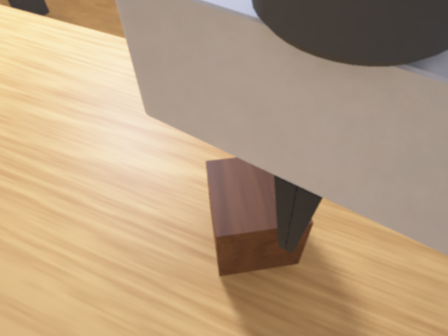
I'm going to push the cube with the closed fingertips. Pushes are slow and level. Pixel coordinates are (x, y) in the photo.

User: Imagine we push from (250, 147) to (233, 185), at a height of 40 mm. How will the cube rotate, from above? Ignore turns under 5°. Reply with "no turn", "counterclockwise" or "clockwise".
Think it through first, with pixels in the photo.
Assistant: In the photo, it goes mostly down.
The center of mass is at (253, 214). Projected to the push's height, it's at (254, 205).
The push's line passes left of the center of mass.
Pushing down, left of the center of mass, turns it counterclockwise.
Answer: counterclockwise
